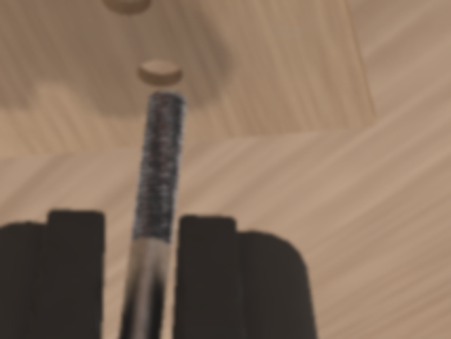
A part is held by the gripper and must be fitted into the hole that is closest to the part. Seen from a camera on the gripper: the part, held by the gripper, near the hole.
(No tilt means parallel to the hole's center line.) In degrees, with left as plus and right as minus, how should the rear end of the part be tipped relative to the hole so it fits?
-2.2°
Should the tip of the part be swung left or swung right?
It should be swung left.
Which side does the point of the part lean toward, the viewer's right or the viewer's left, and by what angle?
The viewer's right, 2.2°
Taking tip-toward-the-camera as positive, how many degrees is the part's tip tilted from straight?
2.6 degrees
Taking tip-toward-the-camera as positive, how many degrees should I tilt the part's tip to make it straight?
-2.6 degrees
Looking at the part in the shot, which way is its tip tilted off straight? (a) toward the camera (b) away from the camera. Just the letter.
a
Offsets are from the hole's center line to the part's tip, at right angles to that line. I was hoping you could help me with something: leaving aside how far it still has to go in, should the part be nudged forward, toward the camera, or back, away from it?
back
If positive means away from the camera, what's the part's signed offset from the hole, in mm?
-3 mm
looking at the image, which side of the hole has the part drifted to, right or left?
right
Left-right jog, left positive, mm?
1 mm
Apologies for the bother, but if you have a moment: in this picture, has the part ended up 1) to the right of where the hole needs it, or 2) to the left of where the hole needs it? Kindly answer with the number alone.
1
